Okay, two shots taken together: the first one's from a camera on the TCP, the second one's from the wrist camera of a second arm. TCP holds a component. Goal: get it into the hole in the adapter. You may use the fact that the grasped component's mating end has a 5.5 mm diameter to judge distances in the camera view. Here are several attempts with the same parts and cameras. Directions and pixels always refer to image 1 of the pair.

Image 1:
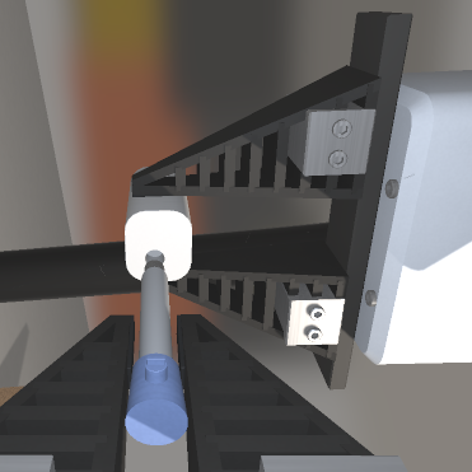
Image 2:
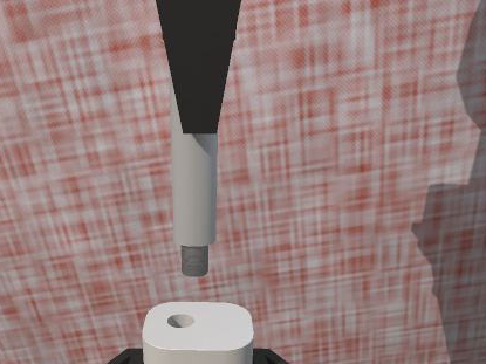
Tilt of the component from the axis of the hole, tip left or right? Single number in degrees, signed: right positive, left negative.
0
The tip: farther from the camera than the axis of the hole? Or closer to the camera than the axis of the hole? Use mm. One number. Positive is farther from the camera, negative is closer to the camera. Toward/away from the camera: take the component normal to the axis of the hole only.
-3.0
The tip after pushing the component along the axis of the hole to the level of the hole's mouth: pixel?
(154, 249)
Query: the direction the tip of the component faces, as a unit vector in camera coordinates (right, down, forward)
[0.01, -0.47, 0.88]
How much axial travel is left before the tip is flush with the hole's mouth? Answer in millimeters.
11.6 mm

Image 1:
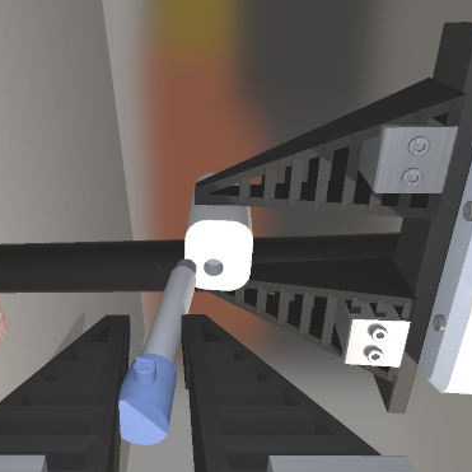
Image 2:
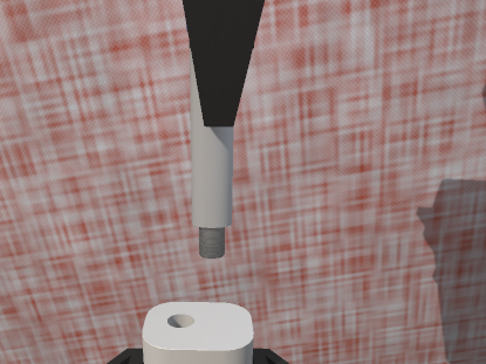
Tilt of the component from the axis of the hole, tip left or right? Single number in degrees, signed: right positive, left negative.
+5
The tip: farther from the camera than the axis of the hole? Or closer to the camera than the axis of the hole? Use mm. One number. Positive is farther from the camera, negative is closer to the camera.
-6.1
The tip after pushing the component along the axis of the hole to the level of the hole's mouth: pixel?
(190, 246)
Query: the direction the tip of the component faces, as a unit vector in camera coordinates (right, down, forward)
[0.23, -0.48, 0.85]
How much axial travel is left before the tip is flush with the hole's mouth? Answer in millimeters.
12.4 mm
